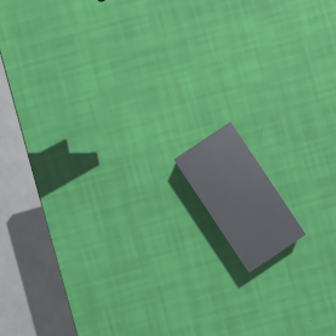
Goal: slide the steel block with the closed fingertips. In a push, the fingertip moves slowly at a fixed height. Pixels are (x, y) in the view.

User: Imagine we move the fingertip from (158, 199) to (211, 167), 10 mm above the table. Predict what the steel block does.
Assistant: It slides, and turns clockwise by about 20° (seen from above).
